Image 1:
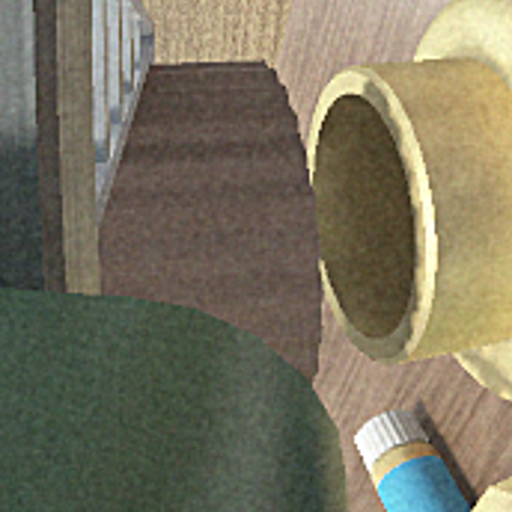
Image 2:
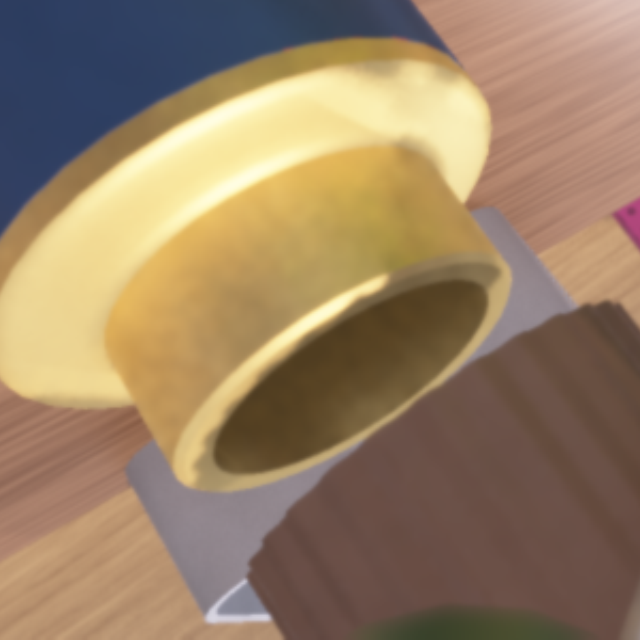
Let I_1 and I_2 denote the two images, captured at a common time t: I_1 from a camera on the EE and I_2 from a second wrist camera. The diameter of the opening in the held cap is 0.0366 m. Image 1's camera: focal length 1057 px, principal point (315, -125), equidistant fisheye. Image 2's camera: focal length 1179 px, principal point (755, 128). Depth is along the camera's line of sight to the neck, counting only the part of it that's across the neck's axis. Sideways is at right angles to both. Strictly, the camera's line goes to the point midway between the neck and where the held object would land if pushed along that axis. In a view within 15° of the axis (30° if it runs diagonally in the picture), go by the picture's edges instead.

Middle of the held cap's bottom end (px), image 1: (268, 239)
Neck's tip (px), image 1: (358, 216)
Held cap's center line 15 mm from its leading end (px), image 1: (138, 248)
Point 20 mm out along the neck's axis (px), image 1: (188, 235)
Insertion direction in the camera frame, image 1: [0.93, 0.00, 0.36]
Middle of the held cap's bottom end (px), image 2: (450, 439)
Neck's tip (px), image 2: (360, 378)
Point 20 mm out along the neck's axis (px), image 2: (471, 548)
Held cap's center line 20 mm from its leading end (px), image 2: (571, 610)
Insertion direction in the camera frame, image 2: [-0.62, -0.72, 0.32]
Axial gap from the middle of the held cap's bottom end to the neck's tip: 9.8 mm
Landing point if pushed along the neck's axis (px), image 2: (398, 362)
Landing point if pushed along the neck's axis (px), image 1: (346, 229)
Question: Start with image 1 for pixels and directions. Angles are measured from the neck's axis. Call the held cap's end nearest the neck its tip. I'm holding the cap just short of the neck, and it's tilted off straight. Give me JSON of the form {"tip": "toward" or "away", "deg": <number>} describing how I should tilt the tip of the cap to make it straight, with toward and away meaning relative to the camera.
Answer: {"tip": "away", "deg": 4}
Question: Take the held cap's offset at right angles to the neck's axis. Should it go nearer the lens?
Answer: Yes
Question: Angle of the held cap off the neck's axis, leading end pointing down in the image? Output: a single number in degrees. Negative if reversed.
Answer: 1
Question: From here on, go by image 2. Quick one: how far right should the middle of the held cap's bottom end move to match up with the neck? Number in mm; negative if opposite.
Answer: -3.8
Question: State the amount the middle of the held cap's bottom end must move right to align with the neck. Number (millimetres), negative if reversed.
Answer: -3.8
